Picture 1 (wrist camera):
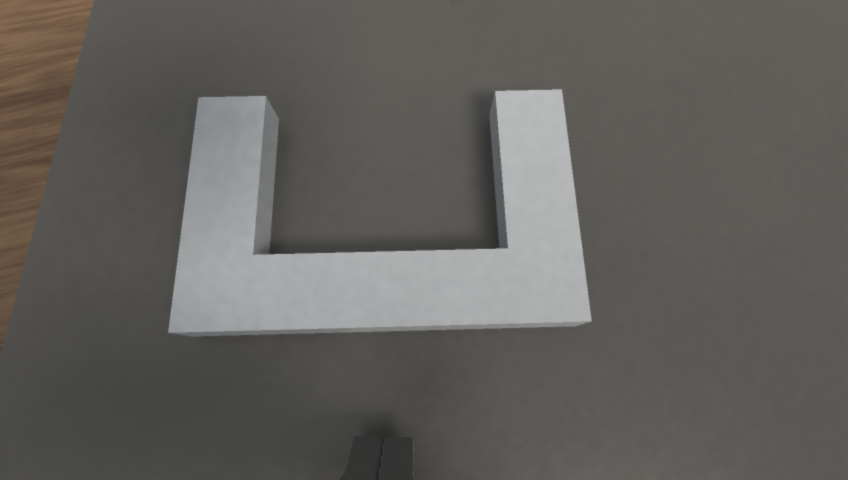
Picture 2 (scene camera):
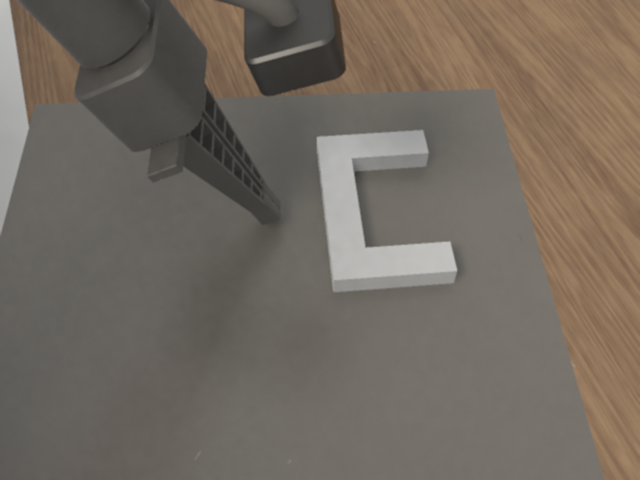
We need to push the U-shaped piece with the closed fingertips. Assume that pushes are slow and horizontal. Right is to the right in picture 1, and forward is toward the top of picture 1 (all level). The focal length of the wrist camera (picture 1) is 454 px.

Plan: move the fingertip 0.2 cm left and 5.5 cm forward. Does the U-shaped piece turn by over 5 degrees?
No.

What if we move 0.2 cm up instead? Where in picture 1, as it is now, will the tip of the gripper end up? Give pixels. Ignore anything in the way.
[382, 460]
